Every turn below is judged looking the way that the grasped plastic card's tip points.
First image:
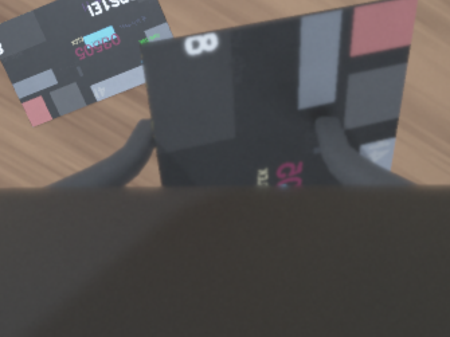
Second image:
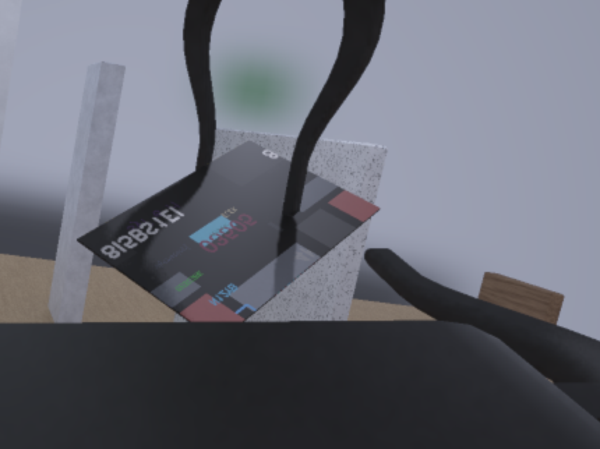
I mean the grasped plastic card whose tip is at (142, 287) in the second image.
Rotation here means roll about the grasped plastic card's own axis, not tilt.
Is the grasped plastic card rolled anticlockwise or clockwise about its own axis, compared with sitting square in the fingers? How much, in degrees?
18 deg anticlockwise
